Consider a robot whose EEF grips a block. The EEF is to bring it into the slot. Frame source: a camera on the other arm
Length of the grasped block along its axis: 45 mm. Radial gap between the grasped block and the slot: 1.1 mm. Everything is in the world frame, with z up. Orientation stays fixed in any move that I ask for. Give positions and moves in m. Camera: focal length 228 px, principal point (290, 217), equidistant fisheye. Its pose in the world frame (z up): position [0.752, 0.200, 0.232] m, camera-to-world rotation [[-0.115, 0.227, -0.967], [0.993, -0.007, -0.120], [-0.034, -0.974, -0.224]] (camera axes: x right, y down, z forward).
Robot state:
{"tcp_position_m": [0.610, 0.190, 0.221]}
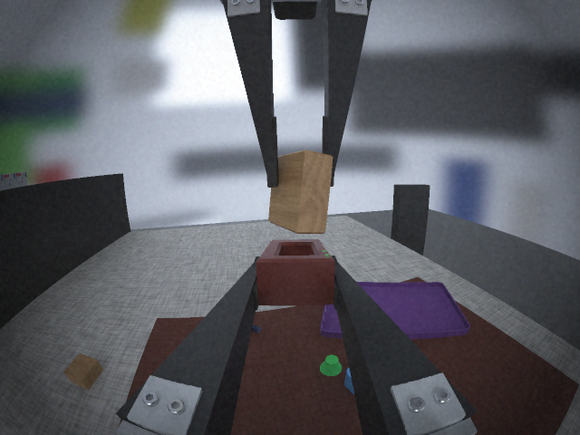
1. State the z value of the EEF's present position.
0.221
